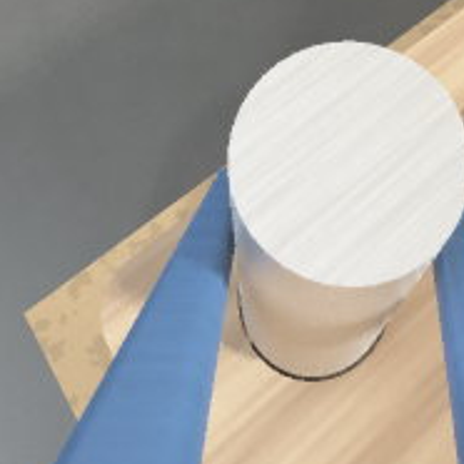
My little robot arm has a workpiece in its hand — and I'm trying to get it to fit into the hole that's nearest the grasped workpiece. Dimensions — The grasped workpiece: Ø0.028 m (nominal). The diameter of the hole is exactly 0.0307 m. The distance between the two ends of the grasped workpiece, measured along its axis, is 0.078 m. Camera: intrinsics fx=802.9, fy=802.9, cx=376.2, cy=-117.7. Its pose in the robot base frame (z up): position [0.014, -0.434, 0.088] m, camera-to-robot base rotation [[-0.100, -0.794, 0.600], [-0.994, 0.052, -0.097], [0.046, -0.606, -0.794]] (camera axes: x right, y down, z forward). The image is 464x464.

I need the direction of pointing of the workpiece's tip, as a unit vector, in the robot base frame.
[0.00, 0.07, -1.00]
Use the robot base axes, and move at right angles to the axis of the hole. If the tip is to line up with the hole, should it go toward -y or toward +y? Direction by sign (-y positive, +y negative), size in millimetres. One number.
0.1
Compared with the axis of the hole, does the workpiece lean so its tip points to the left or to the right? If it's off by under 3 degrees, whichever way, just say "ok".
Left
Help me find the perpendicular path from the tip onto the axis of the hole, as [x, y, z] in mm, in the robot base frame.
[1.4, -0.1, 0.0]
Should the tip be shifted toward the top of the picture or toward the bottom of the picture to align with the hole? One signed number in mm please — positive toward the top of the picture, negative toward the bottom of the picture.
1.4
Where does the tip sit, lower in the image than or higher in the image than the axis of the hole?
Lower
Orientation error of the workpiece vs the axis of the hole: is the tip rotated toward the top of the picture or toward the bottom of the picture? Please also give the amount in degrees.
0.1 degrees down
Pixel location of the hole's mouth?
x=315, y=291
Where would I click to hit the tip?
x=315, y=291
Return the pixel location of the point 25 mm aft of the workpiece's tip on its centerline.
x=323, y=261
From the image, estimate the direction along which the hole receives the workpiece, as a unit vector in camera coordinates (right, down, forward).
[-0.05, 0.61, 0.79]
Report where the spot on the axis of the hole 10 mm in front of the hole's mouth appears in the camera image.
x=314, y=281
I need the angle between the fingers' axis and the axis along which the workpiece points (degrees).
59.9
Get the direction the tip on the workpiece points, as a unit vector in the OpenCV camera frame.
[-0.11, 0.61, 0.79]
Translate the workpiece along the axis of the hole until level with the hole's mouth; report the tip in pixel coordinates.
x=315, y=299
